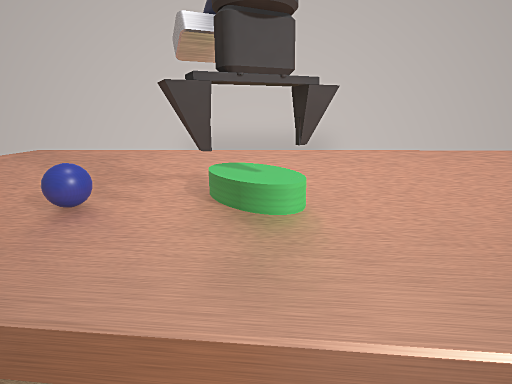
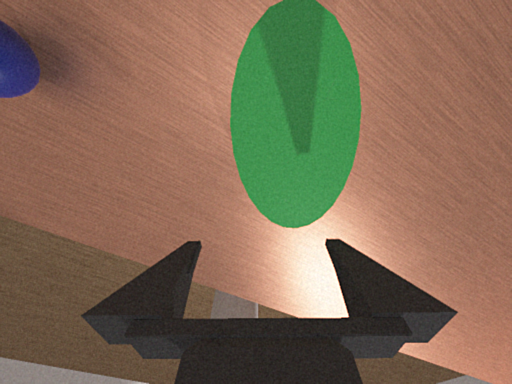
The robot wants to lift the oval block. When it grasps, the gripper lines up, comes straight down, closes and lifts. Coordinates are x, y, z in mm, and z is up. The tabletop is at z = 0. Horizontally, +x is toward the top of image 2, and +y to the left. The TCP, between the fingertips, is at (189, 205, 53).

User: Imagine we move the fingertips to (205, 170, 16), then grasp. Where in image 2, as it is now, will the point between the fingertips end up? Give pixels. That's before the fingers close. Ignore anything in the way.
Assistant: (311, 187)

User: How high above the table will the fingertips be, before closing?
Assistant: 16 mm

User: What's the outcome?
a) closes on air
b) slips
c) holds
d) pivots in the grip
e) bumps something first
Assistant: e
